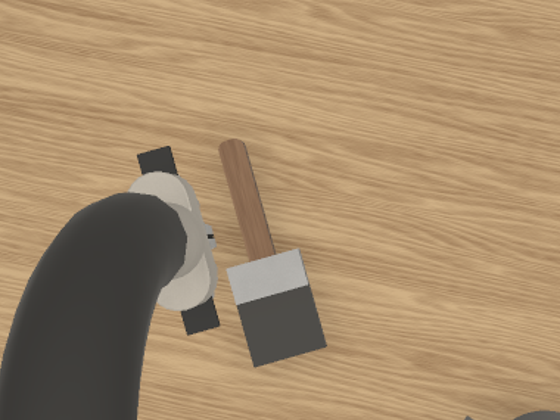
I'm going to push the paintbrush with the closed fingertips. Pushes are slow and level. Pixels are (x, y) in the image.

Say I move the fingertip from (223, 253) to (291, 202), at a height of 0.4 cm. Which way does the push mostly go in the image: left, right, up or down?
right

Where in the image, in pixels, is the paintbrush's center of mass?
(266, 269)

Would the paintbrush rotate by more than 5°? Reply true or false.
true
